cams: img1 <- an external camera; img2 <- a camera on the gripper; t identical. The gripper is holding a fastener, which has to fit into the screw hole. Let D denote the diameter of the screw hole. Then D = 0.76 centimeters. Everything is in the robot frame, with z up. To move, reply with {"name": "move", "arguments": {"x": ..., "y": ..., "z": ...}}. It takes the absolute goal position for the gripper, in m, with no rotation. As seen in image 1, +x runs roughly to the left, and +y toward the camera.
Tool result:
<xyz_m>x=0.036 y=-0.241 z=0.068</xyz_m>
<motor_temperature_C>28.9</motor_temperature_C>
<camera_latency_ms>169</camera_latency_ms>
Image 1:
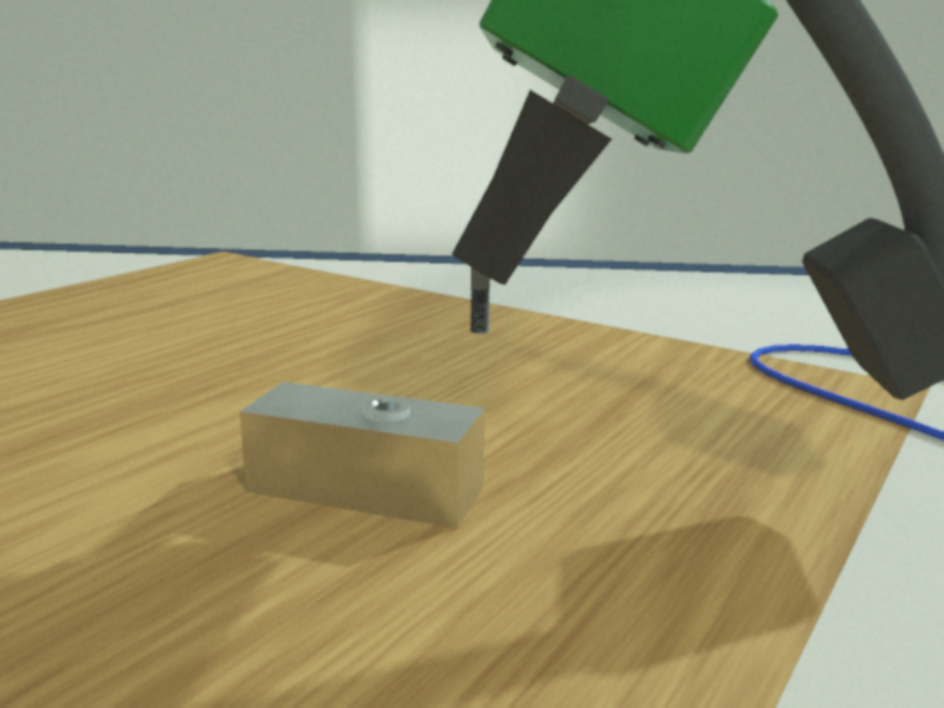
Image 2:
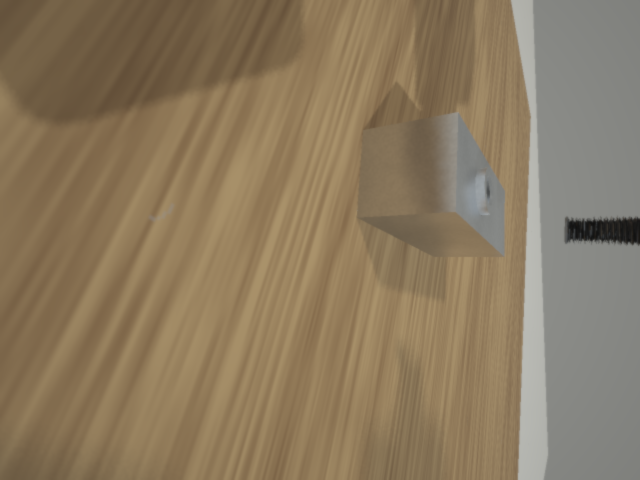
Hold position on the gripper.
{"name": "move", "arguments": {"x": 0.036, "y": -0.241, "z": 0.068}}
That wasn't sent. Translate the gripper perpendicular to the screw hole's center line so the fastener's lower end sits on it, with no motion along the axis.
{"name": "move", "arguments": {"x": 0.064, "y": -0.235, "z": 0.068}}
